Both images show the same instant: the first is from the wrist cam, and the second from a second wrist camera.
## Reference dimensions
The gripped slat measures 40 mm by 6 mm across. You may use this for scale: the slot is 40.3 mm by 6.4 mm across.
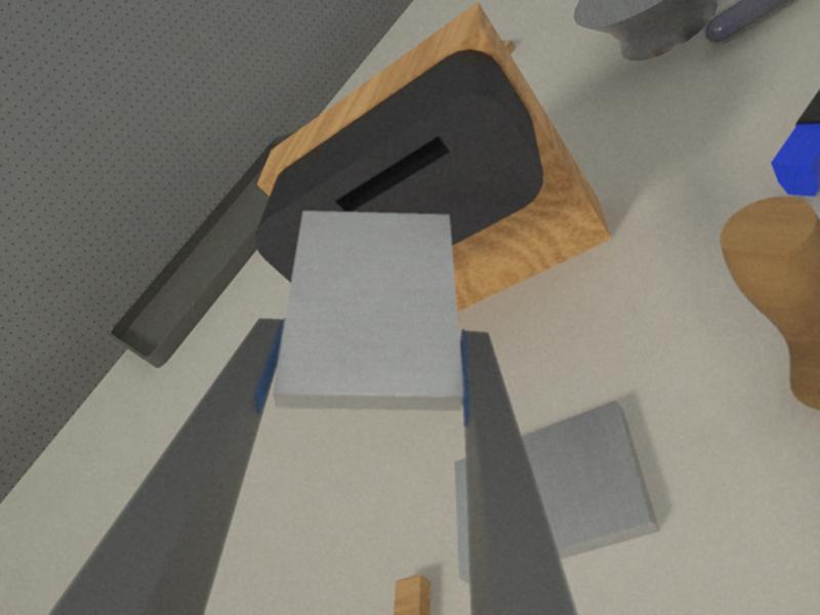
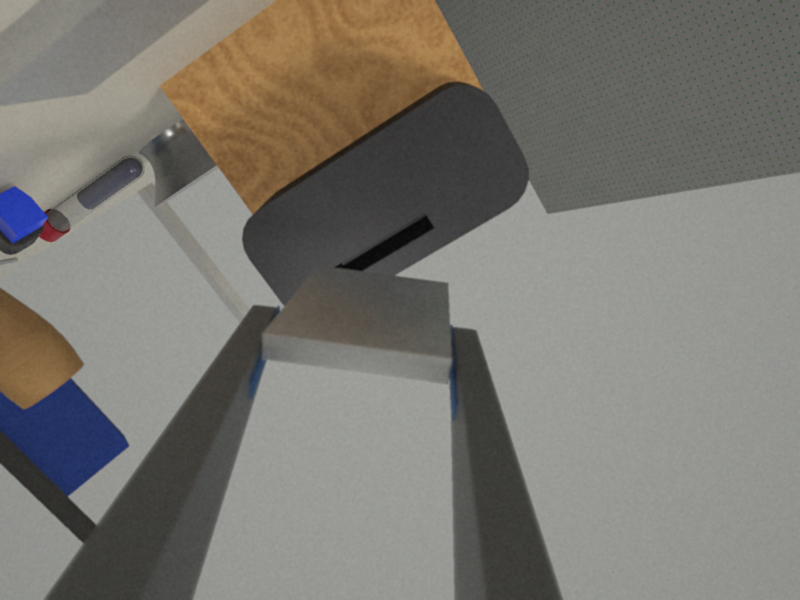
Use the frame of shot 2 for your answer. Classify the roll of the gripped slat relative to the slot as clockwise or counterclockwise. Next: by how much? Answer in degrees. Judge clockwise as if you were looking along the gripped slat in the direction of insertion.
38.5 degrees clockwise

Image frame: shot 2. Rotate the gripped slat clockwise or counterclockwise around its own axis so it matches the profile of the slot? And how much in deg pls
38.5 degrees counterclockwise

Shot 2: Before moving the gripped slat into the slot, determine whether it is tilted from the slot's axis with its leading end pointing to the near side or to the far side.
Far side

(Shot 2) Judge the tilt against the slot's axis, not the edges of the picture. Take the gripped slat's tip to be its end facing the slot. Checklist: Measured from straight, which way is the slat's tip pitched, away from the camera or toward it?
The tip is pitched 4.2° away from the camera.

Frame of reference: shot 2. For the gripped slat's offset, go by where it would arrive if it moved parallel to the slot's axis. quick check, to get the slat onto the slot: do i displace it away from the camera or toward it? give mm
toward the camera, 2.0 mm

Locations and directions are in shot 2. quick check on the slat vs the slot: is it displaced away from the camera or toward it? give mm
away from the camera, 2.0 mm

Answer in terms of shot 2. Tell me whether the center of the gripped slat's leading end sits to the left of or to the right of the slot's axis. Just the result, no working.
Right

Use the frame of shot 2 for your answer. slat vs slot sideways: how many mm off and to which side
2.2 mm, right

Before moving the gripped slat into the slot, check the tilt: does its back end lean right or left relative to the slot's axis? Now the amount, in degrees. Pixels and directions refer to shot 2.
3.5 degrees left

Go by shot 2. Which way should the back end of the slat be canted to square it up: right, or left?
It should be canted right.

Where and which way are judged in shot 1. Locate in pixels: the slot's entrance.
(390, 177)

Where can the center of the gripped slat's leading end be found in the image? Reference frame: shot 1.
(376, 220)

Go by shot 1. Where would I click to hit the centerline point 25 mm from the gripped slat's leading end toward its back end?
(373, 286)

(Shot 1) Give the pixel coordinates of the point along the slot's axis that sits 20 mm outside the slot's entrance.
(385, 214)

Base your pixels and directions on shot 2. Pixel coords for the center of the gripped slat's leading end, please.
(381, 283)

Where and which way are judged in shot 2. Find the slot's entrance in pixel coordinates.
(379, 250)

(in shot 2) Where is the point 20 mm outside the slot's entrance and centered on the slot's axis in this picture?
(376, 269)

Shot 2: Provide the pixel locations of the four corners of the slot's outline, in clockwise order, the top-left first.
(325, 272), (425, 212), (434, 228), (336, 286)

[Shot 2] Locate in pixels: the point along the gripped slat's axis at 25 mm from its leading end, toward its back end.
(372, 308)

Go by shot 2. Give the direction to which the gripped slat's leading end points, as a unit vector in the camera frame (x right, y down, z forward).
[0.06, -0.29, 0.95]

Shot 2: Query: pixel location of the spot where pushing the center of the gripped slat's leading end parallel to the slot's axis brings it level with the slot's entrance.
(385, 257)

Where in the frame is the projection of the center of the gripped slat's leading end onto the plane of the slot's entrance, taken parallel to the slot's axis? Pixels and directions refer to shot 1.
(383, 170)

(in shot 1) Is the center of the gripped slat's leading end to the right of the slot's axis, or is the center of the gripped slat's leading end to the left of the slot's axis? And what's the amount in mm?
2.3 mm left

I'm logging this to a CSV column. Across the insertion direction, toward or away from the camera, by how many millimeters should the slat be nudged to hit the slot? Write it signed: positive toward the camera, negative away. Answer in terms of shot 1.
-1.9

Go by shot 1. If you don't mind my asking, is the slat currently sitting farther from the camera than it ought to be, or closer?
closer
